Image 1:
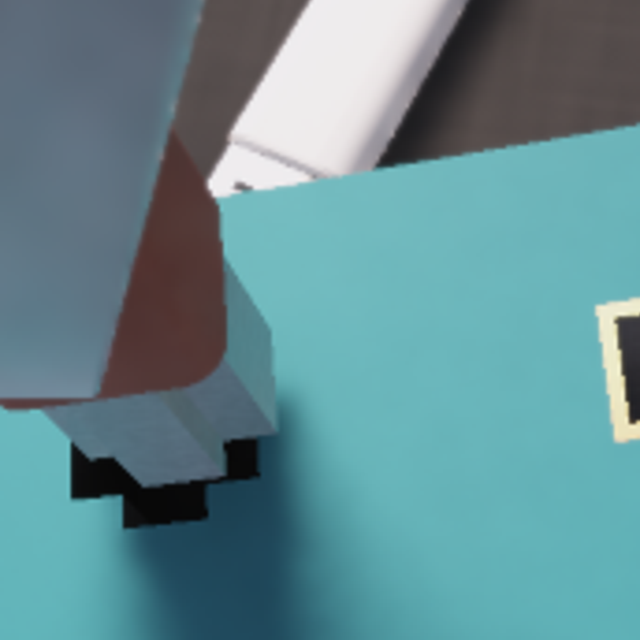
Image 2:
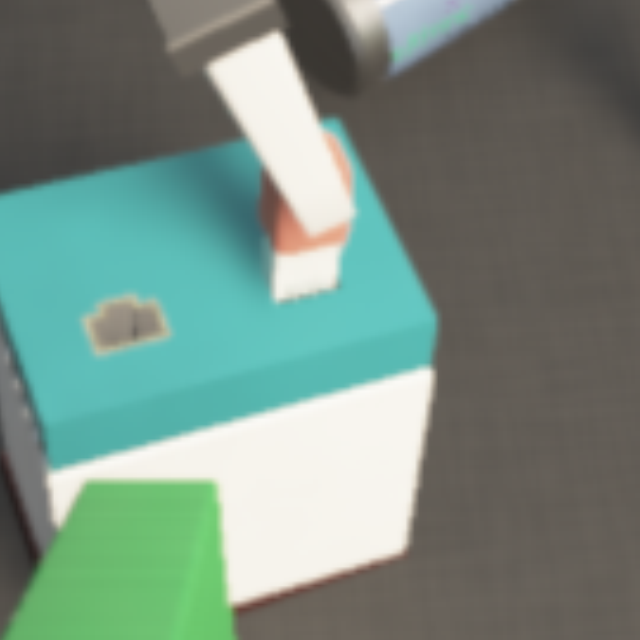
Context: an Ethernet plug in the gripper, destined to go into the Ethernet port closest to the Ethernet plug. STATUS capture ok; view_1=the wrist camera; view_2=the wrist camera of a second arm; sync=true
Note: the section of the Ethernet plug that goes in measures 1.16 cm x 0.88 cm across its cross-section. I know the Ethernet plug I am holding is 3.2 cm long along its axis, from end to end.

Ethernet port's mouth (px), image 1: (162, 437)
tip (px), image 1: (182, 396)
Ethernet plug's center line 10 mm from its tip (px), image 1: (131, 334)
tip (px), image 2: (298, 280)
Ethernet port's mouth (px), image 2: (305, 281)
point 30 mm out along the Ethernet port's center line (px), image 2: (311, 173)
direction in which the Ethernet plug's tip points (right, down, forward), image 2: [-0.14, 0.56, 0.82]
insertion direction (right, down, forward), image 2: [-0.12, 0.55, 0.82]
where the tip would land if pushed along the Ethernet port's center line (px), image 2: (297, 289)
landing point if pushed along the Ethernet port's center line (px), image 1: (193, 411)
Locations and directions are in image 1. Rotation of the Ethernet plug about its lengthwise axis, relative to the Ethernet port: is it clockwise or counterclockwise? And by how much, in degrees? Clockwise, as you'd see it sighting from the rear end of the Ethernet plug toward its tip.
0°
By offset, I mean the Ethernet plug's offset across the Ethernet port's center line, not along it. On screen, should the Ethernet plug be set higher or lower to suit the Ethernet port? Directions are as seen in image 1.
lower
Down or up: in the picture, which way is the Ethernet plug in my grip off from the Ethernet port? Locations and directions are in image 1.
up
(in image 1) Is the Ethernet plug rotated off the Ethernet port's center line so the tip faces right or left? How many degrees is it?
right, 1°
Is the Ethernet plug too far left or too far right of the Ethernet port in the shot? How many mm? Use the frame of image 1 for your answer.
Right, 2.0 mm
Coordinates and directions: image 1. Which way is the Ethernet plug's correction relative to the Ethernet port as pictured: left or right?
Left
